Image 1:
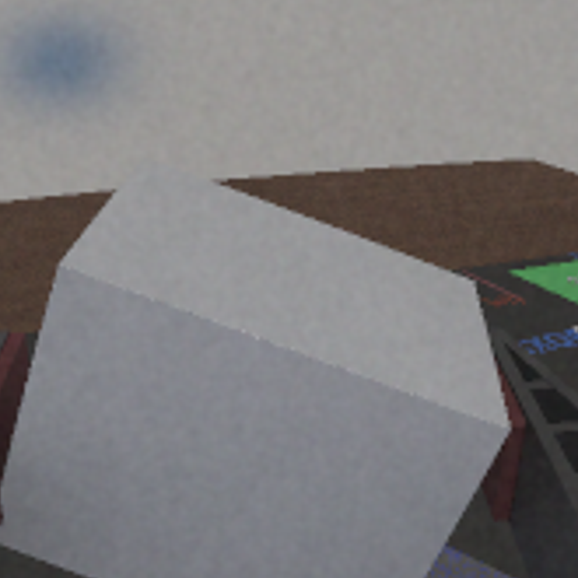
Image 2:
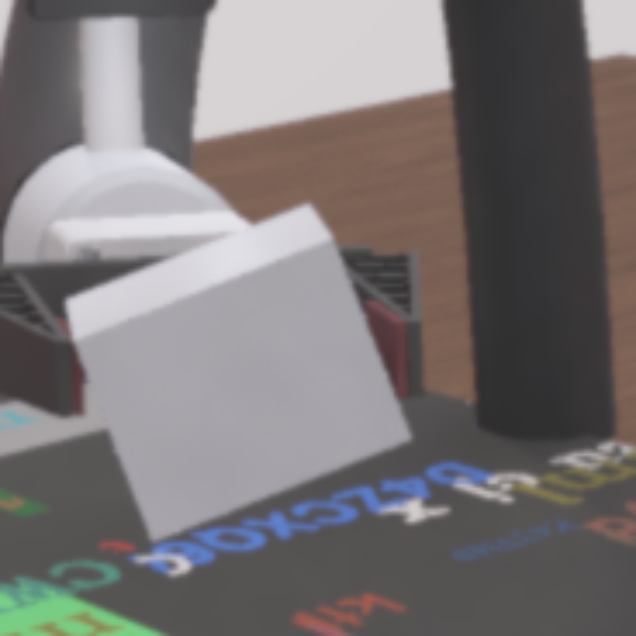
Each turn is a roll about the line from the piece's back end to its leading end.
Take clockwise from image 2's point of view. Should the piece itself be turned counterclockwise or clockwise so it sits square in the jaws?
Clockwise
